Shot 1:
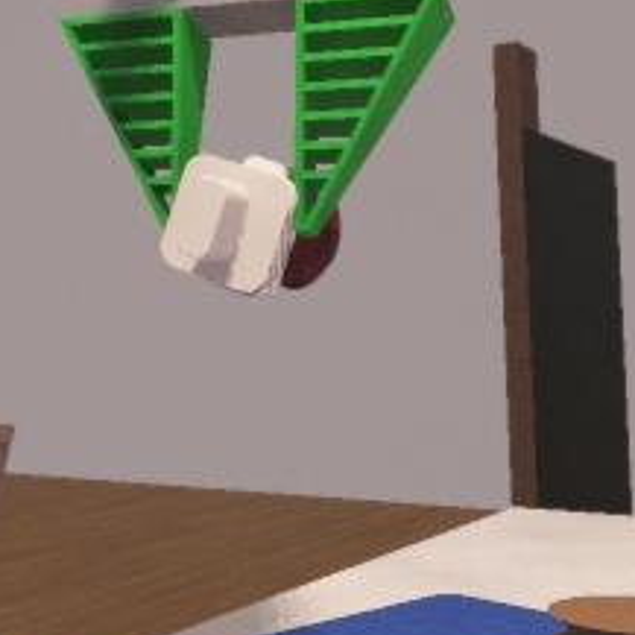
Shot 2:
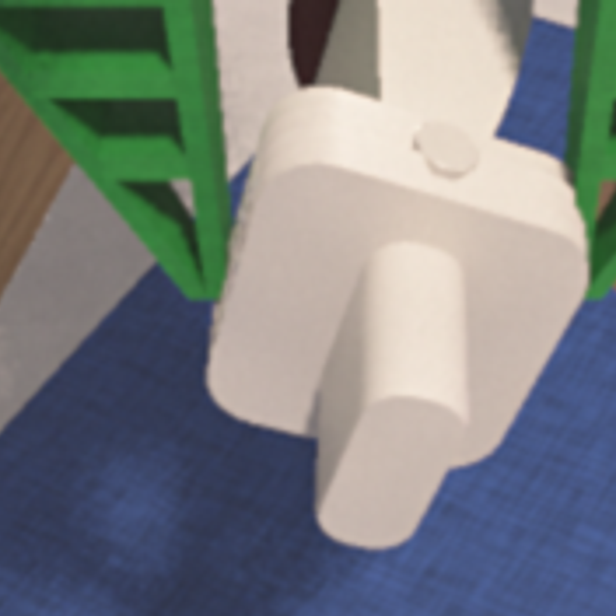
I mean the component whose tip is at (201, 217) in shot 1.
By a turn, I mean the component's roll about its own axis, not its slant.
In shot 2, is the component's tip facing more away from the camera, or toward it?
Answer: Toward

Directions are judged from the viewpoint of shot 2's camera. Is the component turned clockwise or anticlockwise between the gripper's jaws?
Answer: Clockwise

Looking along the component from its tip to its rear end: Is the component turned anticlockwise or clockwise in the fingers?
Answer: Clockwise

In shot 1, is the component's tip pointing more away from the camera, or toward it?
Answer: Toward

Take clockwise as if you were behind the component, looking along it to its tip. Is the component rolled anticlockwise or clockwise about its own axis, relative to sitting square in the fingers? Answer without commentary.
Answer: Anticlockwise

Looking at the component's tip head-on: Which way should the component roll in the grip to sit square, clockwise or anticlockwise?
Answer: Anticlockwise
